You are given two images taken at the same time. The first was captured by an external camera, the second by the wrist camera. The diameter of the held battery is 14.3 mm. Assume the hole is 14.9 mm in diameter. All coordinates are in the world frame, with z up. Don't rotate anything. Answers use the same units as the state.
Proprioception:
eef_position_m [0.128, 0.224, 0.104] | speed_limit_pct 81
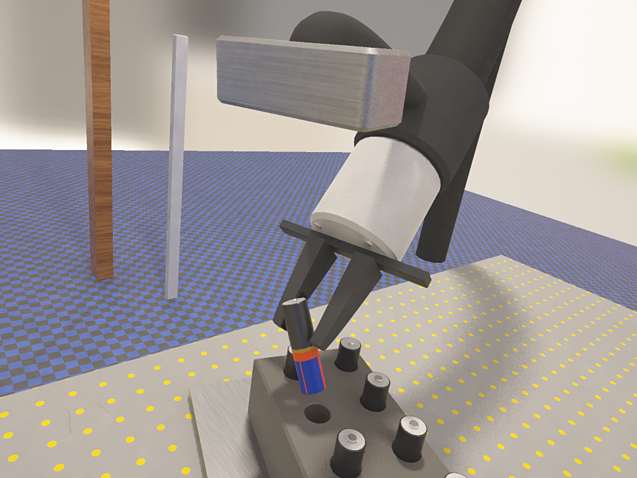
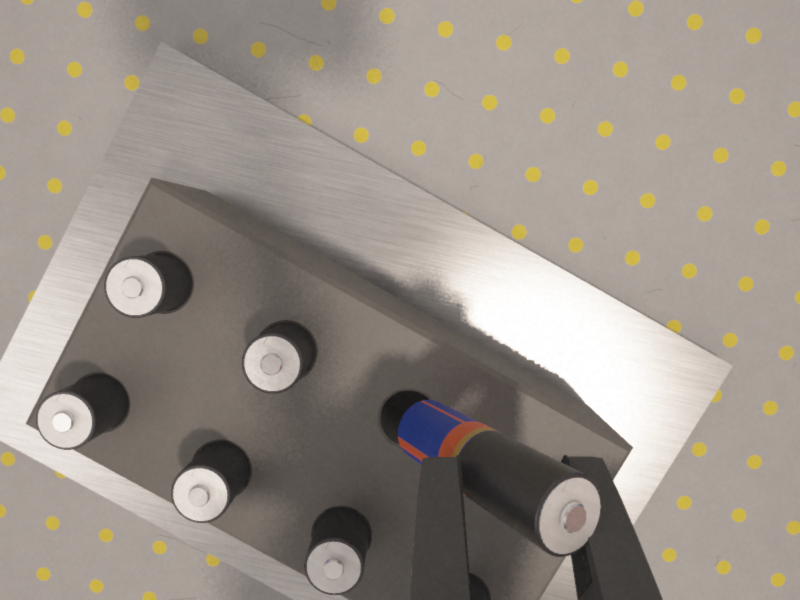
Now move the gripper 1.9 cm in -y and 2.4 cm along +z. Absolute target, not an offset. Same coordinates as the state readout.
[0.128, 0.205, 0.128]
